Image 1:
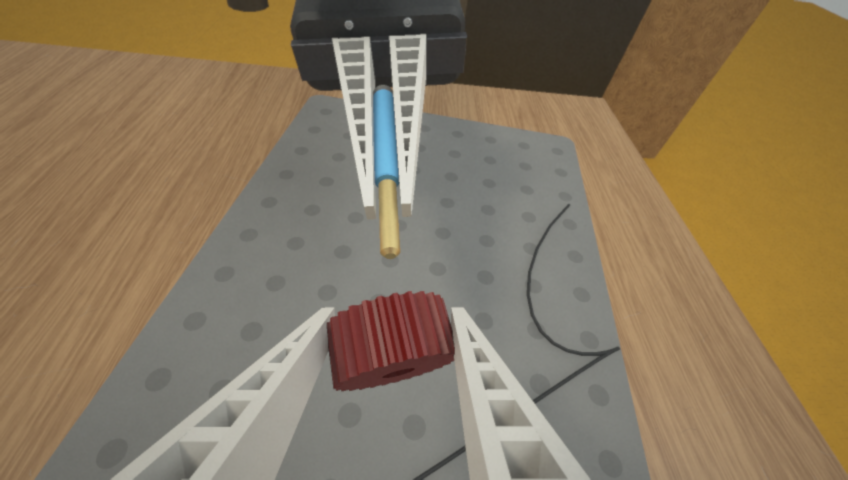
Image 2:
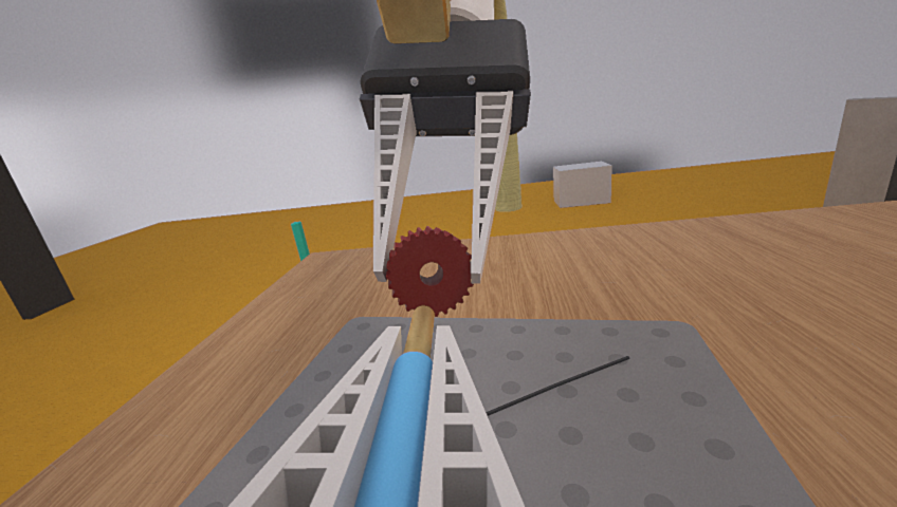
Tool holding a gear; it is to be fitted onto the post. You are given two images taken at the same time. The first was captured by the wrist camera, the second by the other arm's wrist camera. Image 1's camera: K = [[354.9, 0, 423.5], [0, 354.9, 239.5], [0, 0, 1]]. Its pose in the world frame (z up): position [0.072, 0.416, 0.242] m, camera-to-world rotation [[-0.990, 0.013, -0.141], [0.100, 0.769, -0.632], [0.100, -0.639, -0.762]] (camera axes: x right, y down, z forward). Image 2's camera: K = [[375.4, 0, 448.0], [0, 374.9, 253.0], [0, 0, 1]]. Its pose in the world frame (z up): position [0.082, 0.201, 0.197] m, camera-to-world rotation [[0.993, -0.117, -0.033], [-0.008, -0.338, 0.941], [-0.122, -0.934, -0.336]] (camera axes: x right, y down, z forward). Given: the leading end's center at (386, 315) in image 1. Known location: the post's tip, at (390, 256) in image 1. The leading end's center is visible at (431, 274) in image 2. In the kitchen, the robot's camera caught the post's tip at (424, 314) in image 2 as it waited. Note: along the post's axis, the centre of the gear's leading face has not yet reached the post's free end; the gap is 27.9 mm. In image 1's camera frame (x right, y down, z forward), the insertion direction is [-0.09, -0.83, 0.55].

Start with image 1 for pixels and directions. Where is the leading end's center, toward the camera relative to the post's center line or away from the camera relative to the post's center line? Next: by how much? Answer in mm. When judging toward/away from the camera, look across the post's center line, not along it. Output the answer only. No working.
7.5 mm toward

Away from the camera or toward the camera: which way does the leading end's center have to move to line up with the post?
Away

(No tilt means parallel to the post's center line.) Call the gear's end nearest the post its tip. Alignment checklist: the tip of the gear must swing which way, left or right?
right

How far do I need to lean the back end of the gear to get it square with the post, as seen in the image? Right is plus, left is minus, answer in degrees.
-10°

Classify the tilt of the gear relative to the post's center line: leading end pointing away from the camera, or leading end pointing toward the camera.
Toward

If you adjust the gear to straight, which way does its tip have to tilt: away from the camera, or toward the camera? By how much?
Away from the camera, 4 degrees

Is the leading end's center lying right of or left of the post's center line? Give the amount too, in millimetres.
2.3 mm left

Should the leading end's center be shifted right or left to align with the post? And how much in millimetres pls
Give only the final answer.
2.3 mm right
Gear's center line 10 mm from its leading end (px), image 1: (392, 344)
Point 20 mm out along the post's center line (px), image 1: (392, 302)
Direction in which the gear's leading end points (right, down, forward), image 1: [-0.25, -0.85, 0.46]
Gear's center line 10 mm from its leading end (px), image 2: (429, 270)
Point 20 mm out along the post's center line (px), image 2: (427, 296)
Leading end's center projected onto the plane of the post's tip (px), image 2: (428, 295)
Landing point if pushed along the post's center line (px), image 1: (384, 246)

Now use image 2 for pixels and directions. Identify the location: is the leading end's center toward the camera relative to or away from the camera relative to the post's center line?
Toward

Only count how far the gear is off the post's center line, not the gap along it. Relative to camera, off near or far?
Near
